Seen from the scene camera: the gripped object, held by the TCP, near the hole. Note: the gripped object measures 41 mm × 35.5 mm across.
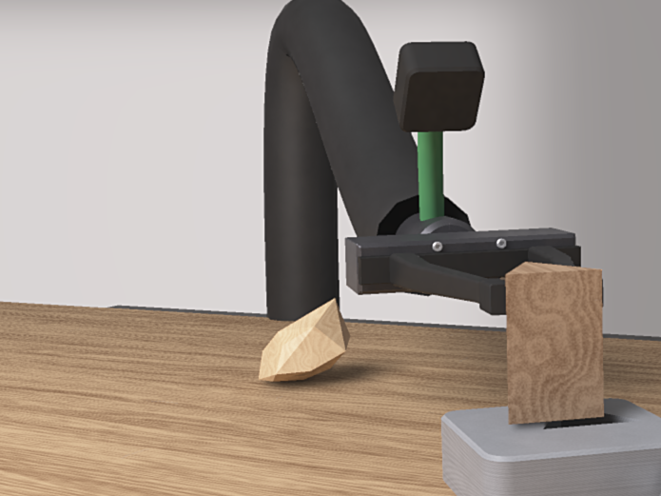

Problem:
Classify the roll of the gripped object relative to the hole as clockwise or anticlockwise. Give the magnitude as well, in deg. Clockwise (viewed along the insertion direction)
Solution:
0°
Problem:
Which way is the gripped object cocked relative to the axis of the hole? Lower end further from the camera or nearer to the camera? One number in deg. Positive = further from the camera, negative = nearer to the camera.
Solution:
1
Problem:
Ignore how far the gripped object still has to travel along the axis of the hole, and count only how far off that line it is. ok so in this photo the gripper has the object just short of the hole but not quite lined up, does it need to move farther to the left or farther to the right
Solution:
farther to the right
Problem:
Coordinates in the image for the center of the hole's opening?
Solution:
x=581, y=417
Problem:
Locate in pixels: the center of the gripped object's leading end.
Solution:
x=546, y=413
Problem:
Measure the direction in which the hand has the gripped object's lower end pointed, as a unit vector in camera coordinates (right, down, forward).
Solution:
[0.03, 1.00, 0.06]
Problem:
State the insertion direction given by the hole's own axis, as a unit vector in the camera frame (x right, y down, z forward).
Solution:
[0.03, 1.00, 0.05]
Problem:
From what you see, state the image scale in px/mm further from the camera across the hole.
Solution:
0.6
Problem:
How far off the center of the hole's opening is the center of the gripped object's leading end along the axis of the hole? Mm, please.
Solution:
2 mm
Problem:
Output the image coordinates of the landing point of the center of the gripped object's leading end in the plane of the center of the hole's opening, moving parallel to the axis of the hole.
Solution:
x=546, y=419
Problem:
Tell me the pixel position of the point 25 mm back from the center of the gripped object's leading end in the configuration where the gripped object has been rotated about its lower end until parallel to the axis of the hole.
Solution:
x=545, y=353
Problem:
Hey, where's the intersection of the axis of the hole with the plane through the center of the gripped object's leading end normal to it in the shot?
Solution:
x=581, y=412
